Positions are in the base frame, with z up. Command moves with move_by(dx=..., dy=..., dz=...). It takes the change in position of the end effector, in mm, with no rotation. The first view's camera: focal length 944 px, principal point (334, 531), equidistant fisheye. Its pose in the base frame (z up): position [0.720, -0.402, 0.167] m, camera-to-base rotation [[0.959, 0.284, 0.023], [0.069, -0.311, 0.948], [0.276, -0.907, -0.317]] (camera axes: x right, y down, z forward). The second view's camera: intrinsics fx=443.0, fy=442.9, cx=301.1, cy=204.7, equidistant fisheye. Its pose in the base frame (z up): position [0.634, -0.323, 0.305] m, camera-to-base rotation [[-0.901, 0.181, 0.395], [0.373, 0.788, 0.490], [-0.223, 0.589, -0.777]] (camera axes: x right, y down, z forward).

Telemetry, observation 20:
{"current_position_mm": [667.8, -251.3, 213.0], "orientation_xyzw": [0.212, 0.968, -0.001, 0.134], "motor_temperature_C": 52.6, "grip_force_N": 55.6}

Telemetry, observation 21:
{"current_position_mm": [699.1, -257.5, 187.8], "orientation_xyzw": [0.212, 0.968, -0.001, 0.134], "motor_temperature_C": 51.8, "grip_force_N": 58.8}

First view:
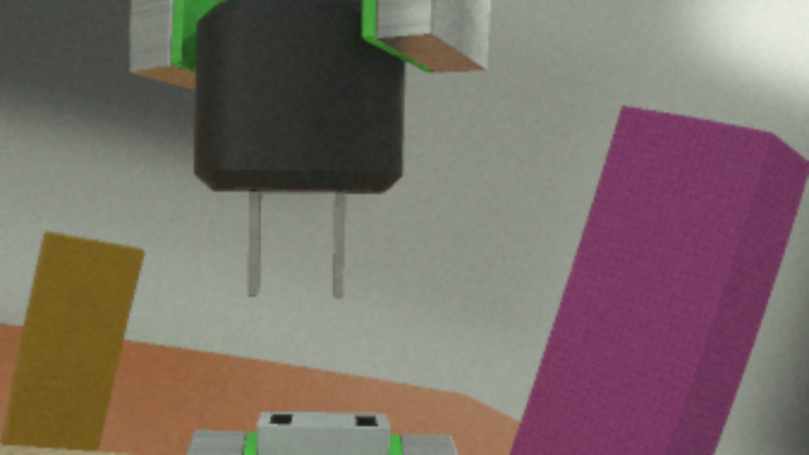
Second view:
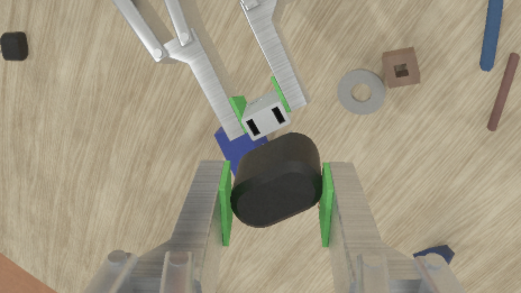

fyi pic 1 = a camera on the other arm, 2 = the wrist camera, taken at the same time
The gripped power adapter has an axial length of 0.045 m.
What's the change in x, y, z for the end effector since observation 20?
[31.3, -6.2, -25.2]
